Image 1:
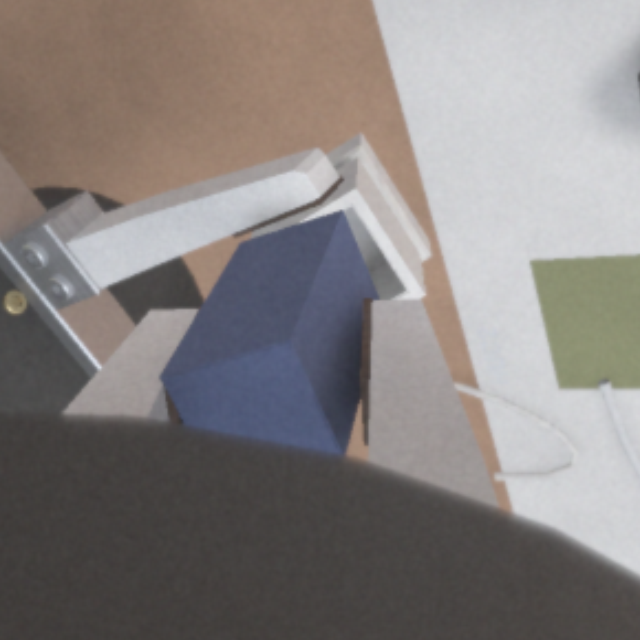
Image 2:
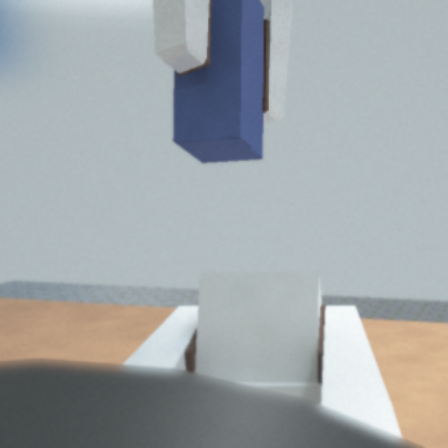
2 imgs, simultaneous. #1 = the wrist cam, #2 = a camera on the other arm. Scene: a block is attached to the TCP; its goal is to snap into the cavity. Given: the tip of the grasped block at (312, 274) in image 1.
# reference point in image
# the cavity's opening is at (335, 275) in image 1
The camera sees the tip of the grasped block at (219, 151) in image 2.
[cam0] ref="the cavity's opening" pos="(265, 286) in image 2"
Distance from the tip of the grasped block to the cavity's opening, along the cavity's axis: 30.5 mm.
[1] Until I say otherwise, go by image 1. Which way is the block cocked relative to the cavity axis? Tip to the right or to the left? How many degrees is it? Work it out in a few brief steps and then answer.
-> Tip at (312, 274)
30 mm back along its center line: (263, 394)
If it were straight, that would be at (297, 376)
The difference has a component of 32.1 px to the left
At about 9.68 px/mm, that's 32.1 / 9.68 = 3.3 mm
Its back end leans asin(3.3 / 30) = 6° that way, so its tip points to the right
So: 6° right

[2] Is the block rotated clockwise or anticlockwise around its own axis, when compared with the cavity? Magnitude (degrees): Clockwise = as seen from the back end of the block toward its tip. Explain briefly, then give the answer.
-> Across its tip, its midline runs from (263, 289) to (364, 258)
Matched to the cavity, that would run from (268, 298) to (359, 249)
So it's rolled about 11° clockwise
So: 11° clockwise

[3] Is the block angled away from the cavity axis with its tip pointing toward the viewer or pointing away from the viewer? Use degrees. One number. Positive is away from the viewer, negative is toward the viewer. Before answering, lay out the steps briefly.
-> Tip at (312, 274)
30 mm back along its center line: (263, 394)
If it were straight, that would be at (297, 376)
The difference has a component of 23.3 px away from the viewer
At about 8.6 px/mm, that's 23.3 / 8.6 = 2.7 mm
Its back end leans asin(2.7 / 30) = 5° that way, so its tip points toward the viewer
So: -5

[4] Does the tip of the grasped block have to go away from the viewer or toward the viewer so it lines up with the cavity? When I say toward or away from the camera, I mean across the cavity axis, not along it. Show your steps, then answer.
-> Image 1: tip at (312, 274), cavity at (335, 275)
Image 2: tip at (219, 151), cavity at (265, 286)
Let g be the gap along the axis, d the offset away from image 1's camera, and s the offset to the right in image 1
s ≈ -3.3 mm
In image 1 it looks 0.1 mm out along the axis: 0.35 g + 0.94 d + 0.03 s = 0.1
In image 2 it looks 28.2 mm out along the axis: 0.97 g + 0.17 d - 0.17 s = 28.2
Solving: g = 30.4 mm, d = -11.1 mm
So: Away

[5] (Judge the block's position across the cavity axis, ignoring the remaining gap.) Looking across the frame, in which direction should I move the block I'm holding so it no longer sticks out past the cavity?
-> To the right.

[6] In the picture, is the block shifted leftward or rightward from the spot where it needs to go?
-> It's shifted leftward.

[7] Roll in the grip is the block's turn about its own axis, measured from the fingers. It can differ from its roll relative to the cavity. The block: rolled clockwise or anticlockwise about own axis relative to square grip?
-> Anticlockwise
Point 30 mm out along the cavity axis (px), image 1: (328, 354)
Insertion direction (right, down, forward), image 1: [-0.01, -0.40, 0.91]
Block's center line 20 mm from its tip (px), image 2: (220, 59)
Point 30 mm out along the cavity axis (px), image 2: (268, 143)
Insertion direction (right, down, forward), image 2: [0.00, 0.98, -0.19]
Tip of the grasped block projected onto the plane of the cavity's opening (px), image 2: (214, 292)
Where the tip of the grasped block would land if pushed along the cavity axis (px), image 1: (323, 205)

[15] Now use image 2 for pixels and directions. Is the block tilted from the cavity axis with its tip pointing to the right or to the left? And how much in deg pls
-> 1° right
